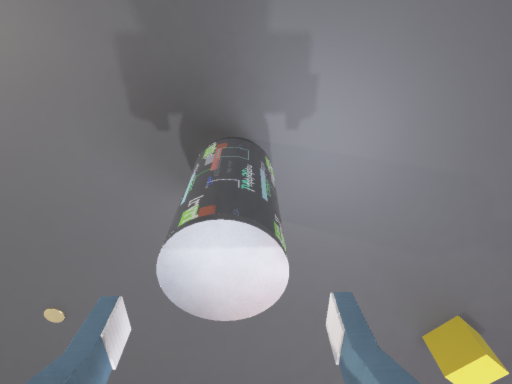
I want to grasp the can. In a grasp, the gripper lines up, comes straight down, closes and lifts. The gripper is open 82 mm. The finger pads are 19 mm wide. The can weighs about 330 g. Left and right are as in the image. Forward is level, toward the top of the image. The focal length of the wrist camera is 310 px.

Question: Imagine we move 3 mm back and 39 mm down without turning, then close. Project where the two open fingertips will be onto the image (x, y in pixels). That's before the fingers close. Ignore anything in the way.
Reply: [154, 256] and [310, 254]

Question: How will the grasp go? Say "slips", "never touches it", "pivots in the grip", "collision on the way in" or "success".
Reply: success

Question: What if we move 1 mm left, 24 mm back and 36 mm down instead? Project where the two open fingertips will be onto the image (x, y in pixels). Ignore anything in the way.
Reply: [156, 291] and [306, 288]

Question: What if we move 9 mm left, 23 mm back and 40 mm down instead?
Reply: [143, 283] and [290, 280]

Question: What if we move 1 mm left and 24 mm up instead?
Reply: [99, 370] and [340, 364]

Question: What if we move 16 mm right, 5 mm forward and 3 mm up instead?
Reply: [162, 309] and [371, 305]

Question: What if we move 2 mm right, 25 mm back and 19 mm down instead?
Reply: [154, 317] and [318, 314]

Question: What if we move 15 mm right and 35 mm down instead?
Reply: [180, 257] and [340, 254]

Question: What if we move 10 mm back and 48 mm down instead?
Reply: [160, 255] and [306, 252]
